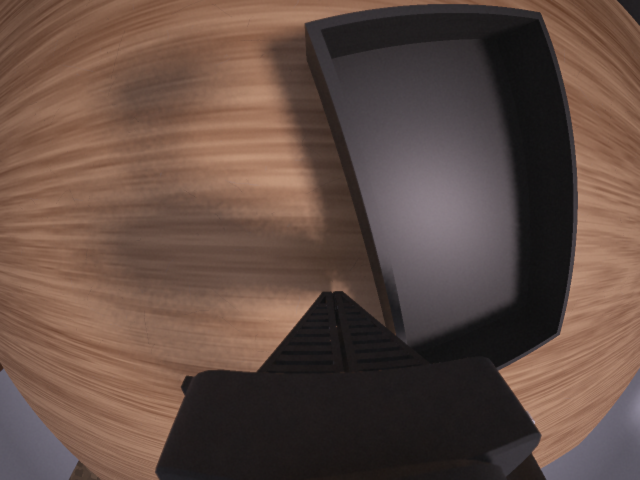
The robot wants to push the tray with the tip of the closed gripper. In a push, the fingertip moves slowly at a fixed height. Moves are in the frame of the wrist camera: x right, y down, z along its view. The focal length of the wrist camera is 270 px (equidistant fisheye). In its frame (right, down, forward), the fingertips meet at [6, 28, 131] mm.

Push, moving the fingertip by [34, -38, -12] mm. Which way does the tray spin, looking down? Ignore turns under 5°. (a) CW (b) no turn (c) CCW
a
